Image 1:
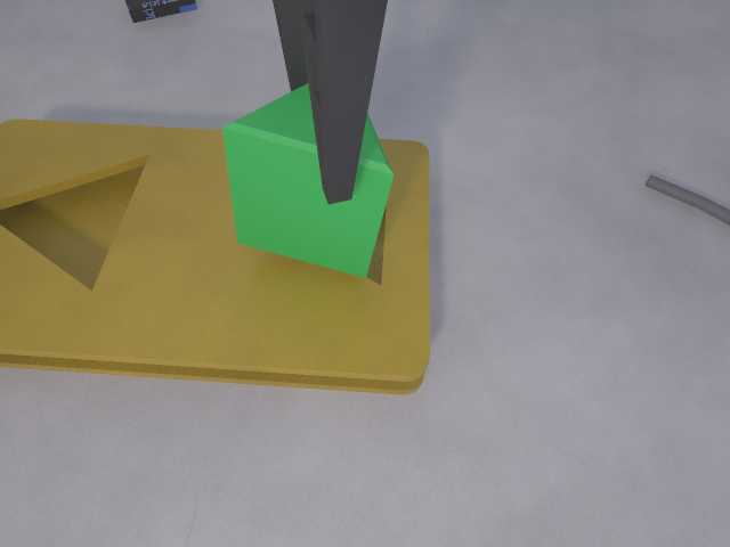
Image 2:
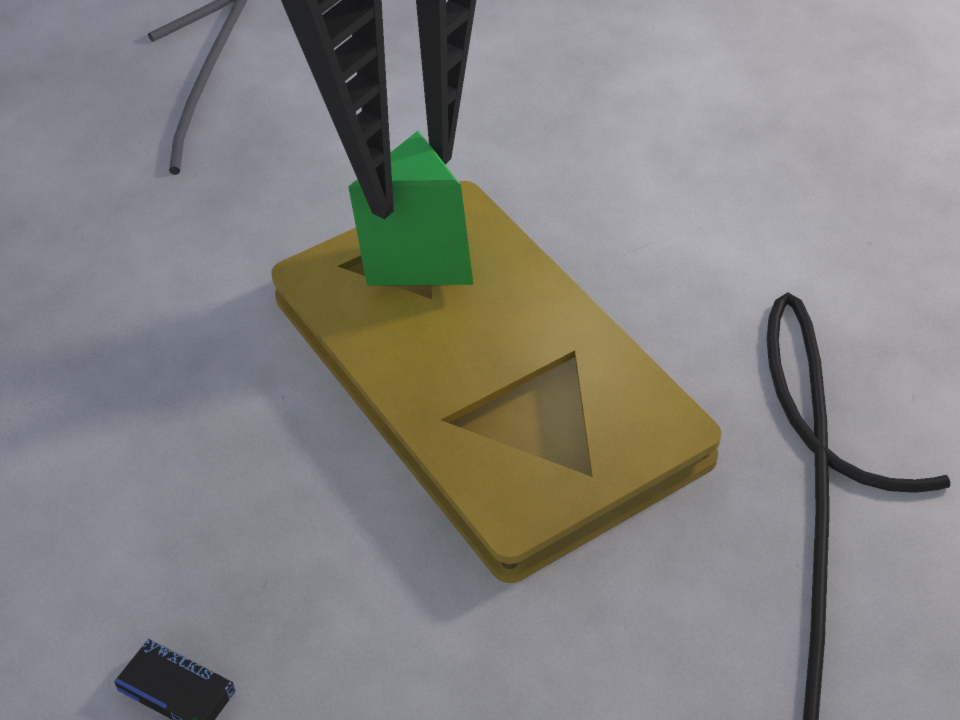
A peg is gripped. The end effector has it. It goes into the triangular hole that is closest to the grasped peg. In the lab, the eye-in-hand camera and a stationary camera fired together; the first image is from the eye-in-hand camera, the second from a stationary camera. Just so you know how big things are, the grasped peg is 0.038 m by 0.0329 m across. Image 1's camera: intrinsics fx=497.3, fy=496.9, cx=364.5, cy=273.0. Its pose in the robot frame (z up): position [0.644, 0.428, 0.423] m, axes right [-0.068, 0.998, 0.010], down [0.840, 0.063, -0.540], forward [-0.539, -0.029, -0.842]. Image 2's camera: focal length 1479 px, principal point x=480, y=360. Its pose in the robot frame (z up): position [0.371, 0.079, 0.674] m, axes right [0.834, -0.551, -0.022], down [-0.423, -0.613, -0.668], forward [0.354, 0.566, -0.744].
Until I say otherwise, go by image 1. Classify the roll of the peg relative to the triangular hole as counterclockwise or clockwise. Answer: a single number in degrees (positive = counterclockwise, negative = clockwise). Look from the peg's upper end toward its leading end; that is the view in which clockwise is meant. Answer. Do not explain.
21
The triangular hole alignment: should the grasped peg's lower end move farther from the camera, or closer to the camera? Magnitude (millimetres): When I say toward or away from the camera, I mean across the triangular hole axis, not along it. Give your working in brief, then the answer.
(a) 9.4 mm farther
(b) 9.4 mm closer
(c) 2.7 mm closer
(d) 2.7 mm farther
Image 1: leading end at x=312, y=233, triangular hole at x=348, y=229
Image 2: leading end at x=424, y=267, triangular hole at x=399, y=262
Let g be the gap along the axis, d the offset away from image 1's camera, and s the offset to the right in image 1
s ≈ -10.9 mm
In image 1 it looks -0.8 mm out along the axis: 0.61 g + 0.79 d + 0.05 s = -0.8
In image 2 it looks -2.6 mm out along the axis: 0.72 g - 0.42 d + 0.55 s = -2.6
Solving: g = 3.1 mm, d = -2.7 mm
Final answer: d
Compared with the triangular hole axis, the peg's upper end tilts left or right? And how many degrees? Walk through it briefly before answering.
Leading end at x=312, y=233
20 mm back along its center line: x=316, y=188
If it were straight, that would be at x=306, y=187
The difference has a component of 9.7 px right
At about 3.79 px/mm, that's 9.7 / 3.79 = 2.6 mm
Its upper end leans asin(2.6 / 20) = 7° that way, so its leading end points left
Final answer: 7° right
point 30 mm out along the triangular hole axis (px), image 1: x=346, y=158
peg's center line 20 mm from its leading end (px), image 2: x=417, y=222
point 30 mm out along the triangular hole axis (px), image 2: x=393, y=200
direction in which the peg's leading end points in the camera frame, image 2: [0.09, 0.74, 0.67]
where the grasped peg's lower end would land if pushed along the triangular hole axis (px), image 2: x=425, y=274
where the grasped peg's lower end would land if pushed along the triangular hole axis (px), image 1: x=313, y=239
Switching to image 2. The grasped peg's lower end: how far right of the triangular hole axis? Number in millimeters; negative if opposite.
9.0
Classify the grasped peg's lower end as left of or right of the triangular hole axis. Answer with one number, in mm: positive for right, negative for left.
9.0
